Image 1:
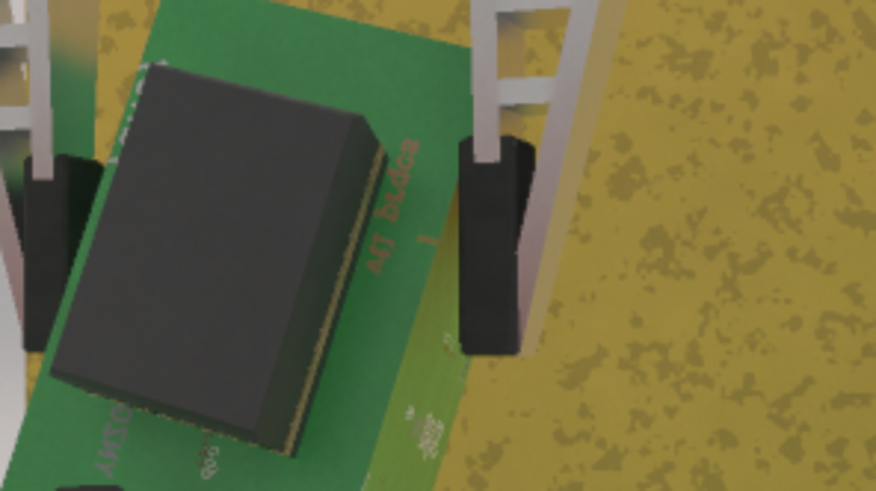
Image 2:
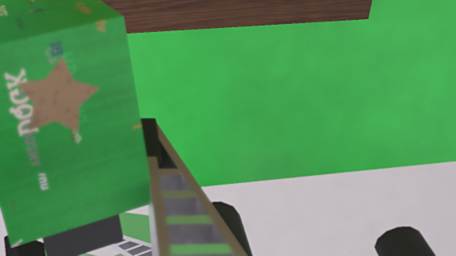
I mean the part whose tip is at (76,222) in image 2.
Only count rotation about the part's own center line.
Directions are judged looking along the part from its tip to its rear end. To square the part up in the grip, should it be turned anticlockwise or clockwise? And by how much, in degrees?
14.7° anticlockwise
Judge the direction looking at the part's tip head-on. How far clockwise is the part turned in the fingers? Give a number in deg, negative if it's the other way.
14.7
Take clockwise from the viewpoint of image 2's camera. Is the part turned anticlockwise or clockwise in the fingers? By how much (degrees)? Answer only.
14.7° anticlockwise
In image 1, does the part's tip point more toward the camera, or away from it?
Toward
